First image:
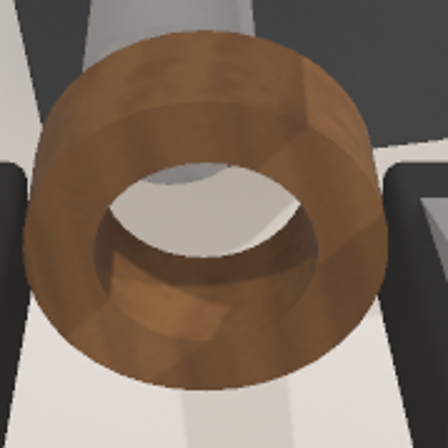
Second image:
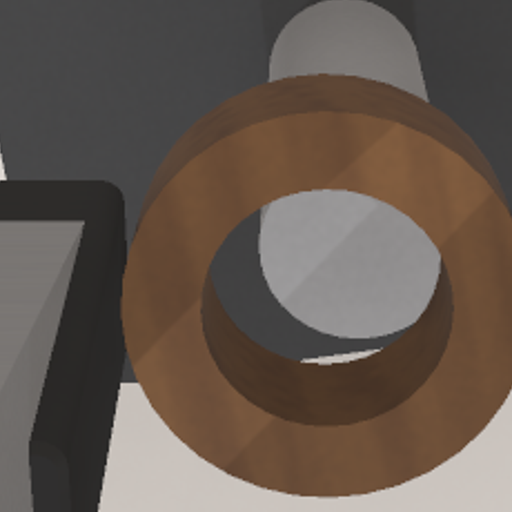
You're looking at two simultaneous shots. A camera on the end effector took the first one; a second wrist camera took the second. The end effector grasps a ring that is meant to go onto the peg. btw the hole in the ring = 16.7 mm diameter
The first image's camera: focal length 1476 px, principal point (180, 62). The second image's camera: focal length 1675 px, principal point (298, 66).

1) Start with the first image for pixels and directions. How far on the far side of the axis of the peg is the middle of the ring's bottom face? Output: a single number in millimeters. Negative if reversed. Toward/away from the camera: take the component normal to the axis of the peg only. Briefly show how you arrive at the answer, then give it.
The first image: leading end at (203, 175), peg at (170, 107)
The second image: leading end at (324, 256), peg at (359, 247)
Let g be the gap along the axis, d the offset away from the first image's camera, and s the offset to the right in the first image
s ≈ 2.7 mm
In the first image it looks 5.4 mm out along the axis: 0.49 g + 0.87 d - 0.02 s = 5.4
In the second image it looks 0.4 mm out along the axis: 0.4 g - 0.91 d - 0.07 s = 0.4
Solving: g = 6.9 mm, d = 2.4 mm
Final answer: 2.4

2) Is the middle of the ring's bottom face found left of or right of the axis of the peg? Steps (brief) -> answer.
Leading end at (203, 175), peg at (170, 107)
Gap along the axis ≈ 6.9 mm
Pushed straight on, it lands at (202, 131)
Its miss has a component of 32.4 px right
Scale that way ≈ 11.87 px/mm
Offset = 32.4 / 11.87 = 2.7 mm
Final answer: Right

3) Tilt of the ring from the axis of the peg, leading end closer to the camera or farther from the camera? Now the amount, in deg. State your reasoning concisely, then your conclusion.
Leading end at (203, 175)
10 mm back along its center line: (205, 253)
If it were straight, that would be at (205, 246)
The difference has a component of 6.7 px farther from the camera
At about 11.11 px/mm, that's 6.7 / 11.11 = 0.6 mm
Its tail end leans asin(0.6 / 10) = 3° that way, so its leading end points closer to the camera
Final answer: Closer, 3°
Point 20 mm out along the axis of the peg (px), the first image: (168, 243)
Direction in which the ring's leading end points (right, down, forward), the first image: [0.00, -0.51, 0.86]
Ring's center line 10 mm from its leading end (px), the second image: (327, 308)
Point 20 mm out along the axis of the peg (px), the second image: (370, 370)
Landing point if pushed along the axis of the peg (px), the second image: (323, 219)
